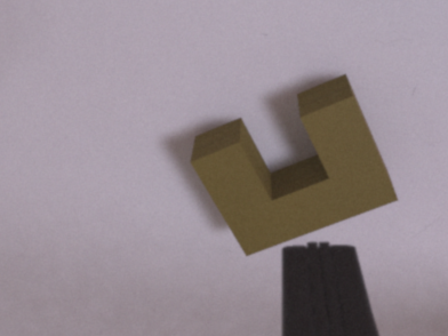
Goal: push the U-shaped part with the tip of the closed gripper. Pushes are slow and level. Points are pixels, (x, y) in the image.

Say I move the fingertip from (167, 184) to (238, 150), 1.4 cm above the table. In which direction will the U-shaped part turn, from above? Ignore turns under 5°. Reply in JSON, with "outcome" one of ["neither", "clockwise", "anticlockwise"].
{"outcome": "clockwise"}
